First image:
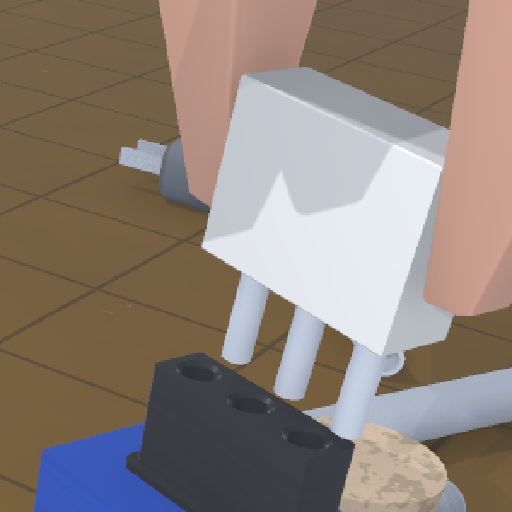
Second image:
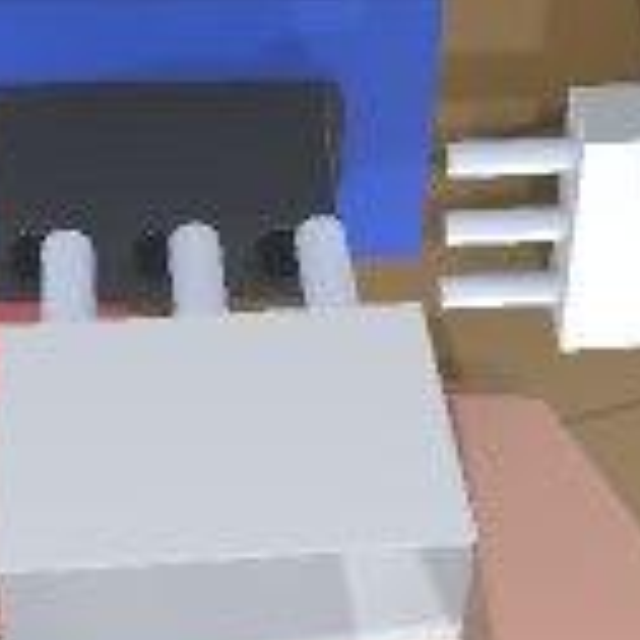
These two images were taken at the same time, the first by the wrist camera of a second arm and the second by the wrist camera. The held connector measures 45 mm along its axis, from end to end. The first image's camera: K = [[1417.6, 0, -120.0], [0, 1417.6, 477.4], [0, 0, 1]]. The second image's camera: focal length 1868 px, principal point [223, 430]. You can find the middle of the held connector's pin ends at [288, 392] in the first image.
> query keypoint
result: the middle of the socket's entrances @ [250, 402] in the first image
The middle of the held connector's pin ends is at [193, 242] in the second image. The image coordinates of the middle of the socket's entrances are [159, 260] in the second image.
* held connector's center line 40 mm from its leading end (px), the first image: [359, 145]
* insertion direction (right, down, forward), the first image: [-0.06, 0.86, 0.51]
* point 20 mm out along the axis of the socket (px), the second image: [159, 404]
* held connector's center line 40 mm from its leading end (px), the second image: [230, 565]
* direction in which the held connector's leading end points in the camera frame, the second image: [-0.08, -0.71, 0.70]
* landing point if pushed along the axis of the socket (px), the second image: [193, 226]
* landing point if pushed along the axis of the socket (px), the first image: [285, 406]
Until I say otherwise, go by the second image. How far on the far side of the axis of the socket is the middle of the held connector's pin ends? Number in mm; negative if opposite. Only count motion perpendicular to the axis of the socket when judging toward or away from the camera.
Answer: -4.2
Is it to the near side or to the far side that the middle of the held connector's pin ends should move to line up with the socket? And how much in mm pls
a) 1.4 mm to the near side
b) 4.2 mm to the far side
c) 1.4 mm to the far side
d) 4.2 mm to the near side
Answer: b
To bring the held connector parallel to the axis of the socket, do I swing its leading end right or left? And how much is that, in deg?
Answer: right, 3°
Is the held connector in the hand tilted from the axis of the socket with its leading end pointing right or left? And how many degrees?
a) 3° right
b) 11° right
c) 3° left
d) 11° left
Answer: c
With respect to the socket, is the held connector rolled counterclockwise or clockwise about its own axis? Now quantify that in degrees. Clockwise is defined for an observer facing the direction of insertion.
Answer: 0°
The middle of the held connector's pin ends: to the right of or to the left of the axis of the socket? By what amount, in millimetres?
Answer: right, 3.3 mm
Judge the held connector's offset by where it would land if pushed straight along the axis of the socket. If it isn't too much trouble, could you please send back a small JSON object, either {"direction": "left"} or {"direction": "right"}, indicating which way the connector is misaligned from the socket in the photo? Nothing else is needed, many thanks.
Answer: {"direction": "right"}
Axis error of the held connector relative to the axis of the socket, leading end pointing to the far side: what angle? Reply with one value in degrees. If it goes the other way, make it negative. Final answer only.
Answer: 0
